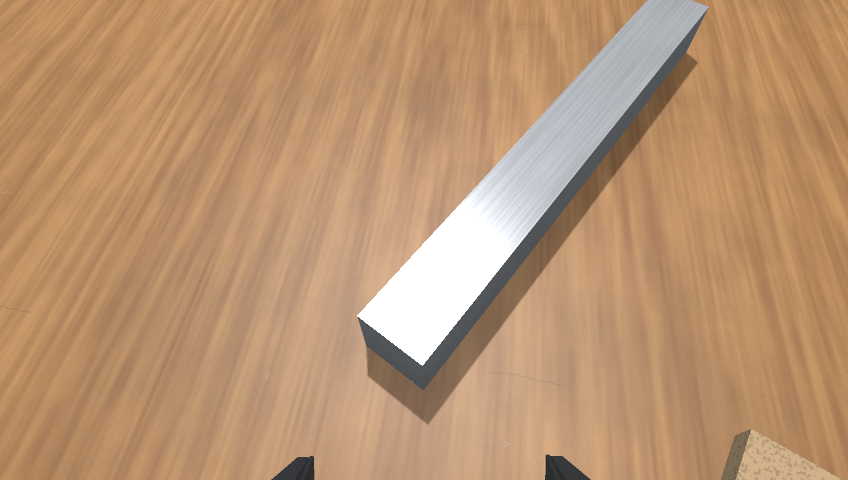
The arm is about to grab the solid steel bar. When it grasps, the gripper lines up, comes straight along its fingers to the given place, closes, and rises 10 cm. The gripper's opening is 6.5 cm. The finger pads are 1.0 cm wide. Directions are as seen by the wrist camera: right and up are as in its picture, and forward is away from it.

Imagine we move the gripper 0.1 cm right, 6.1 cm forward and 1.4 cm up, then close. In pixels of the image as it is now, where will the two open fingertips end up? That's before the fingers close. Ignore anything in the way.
(349, 367) and (510, 366)

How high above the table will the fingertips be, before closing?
0.9 cm

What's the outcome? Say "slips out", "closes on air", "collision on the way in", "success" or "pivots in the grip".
slips out

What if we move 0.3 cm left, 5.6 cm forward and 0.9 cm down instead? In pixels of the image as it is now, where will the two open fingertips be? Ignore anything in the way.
(338, 429) and (503, 428)

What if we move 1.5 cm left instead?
(262, 472) and (492, 471)

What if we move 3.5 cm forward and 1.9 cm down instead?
(336, 479) and (520, 478)

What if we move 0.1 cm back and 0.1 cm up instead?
(313, 471) and (545, 469)

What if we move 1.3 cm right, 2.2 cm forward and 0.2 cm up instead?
(370, 433) and (570, 432)

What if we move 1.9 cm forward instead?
(327, 444) and (530, 443)
